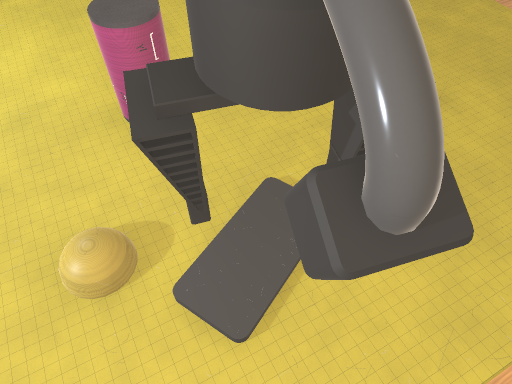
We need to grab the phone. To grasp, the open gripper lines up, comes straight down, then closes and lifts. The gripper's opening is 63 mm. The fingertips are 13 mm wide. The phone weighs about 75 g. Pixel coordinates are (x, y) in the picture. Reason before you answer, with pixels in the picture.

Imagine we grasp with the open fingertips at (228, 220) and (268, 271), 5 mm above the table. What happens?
Way in: a finger hits the phone at (281, 273).
Answer: A finger hits the phone on the way in.
